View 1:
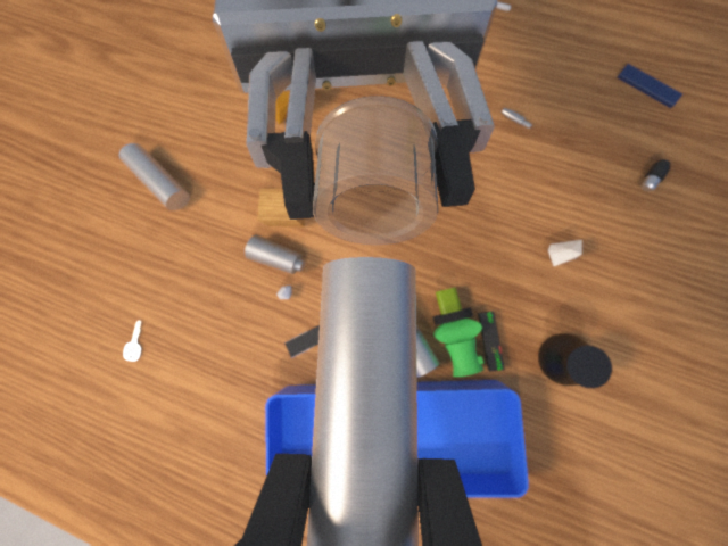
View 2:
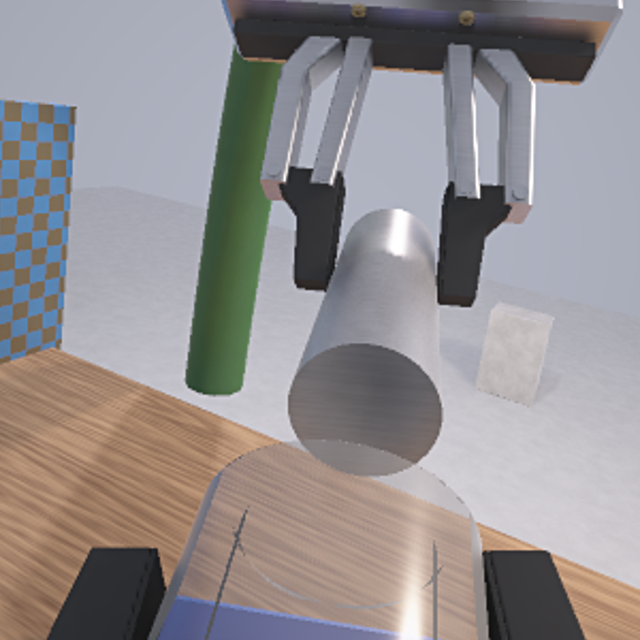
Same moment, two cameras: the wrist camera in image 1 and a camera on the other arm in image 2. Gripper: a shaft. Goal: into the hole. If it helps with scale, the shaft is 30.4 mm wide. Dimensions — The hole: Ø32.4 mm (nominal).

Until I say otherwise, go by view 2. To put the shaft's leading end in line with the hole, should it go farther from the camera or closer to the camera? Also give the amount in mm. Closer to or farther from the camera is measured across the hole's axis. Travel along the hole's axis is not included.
farther, 4.8 mm
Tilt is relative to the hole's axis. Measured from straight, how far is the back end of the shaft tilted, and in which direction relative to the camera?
10°, away from the camera
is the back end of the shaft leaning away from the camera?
yes
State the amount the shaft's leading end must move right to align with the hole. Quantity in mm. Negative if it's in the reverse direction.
-1.4
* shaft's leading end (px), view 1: x=369, y=270
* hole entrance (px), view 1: x=375, y=215
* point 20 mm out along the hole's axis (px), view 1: x=374, y=264
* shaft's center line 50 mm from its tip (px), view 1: x=365, y=435
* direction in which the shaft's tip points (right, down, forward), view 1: [0.03, -0.97, 0.24]
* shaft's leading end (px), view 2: x=363, y=412
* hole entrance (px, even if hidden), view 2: x=337, y=540
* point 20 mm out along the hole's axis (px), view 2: x=351, y=446
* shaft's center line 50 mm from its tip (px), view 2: x=381, y=304
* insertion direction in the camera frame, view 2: [-0.13, 0.47, -0.87]
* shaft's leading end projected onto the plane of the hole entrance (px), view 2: x=348, y=522
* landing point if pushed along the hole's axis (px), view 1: x=370, y=208
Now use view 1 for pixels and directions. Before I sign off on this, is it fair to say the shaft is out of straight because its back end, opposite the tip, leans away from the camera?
Yes
